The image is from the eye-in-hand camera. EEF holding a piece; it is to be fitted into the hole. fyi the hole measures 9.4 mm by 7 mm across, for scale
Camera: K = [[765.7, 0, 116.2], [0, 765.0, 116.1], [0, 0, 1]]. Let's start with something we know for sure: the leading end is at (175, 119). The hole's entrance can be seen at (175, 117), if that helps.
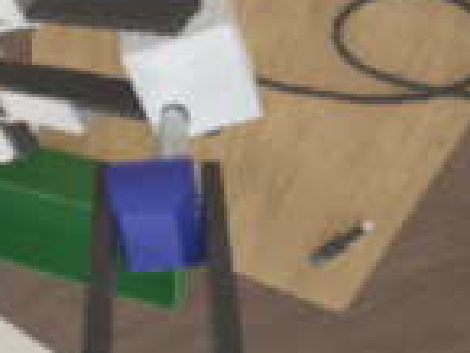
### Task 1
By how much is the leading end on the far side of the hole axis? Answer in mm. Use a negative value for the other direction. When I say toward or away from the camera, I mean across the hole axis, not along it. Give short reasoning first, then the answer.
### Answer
Leading end at (175, 119), hole at (175, 117)
Gap along the axis ≈ 9.3 mm
Pushed straight in, it lands at (174, 98)
Its miss has a component of 18.6 px closer to the camera
Scale that way ≈ 2.86 px/mm
Offset = 18.6 / 2.86 = 6.5 mm
Answer: -6.5

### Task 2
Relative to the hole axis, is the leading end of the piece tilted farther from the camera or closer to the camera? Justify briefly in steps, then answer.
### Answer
Leading end at (175, 119)
50 mm back along its center line: (157, 212)
If it were straight, that would be at (183, 264)
The difference has a component of 45.5 px closer to the camera
At about 3.29 px/mm, that's 45.5 / 3.29 = 13.8 mm
Its tail end leans asin(13.8 / 50) = 16° that way, so its leading end points farther from the camera
Answer: farther

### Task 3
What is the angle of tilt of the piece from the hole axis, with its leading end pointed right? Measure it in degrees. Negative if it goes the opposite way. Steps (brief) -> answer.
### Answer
Leading end at (175, 119)
50 mm back along its center line: (157, 212)
If it were straight, that would be at (183, 264)
The difference has a component of 22.5 px left
At about 4.78 px/mm, that's 22.5 / 4.78 = 4.7 mm
Its tail end leans asin(4.7 / 50) = 5° that way, so its leading end points right
Answer: 5

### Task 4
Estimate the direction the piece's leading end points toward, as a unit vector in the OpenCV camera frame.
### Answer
[0.14, -0.38, 0.91]

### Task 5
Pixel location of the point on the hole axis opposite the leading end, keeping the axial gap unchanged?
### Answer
(176, 138)
